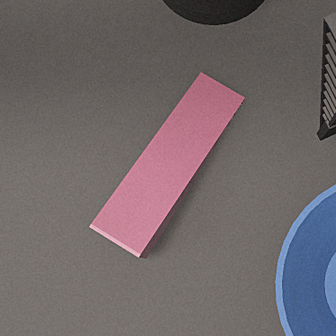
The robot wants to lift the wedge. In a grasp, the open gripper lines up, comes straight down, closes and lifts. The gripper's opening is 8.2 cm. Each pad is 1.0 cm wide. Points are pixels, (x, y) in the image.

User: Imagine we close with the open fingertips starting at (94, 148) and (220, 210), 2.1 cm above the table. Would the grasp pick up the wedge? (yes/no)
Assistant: yes
